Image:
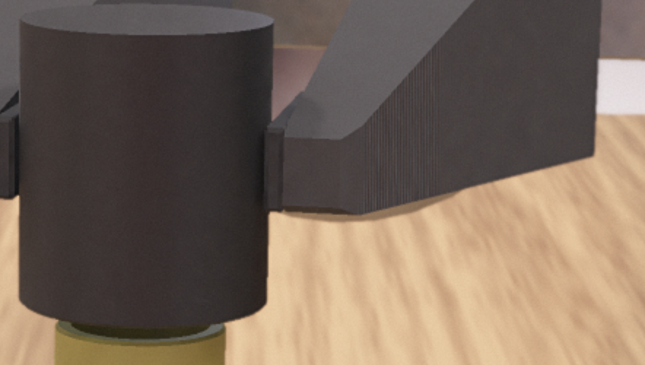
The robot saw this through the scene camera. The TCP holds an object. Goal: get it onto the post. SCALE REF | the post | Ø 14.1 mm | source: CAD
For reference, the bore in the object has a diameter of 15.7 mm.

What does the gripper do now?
It's lined up and straight, so slide it straight on.

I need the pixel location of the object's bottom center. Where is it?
(142, 301)

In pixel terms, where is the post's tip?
(140, 323)

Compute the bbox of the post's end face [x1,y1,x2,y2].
[54, 304, 226, 343]

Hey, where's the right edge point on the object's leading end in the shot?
(267, 303)

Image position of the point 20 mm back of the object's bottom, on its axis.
(146, 59)

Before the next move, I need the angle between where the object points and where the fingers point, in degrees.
90°

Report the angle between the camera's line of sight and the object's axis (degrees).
78°

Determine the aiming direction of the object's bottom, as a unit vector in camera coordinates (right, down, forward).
[-0.01, 0.98, 0.21]

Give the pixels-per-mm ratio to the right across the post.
12.2

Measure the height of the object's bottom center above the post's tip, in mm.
2 mm

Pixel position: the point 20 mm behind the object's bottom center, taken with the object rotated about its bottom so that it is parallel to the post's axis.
(146, 59)

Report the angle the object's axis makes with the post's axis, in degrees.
0°
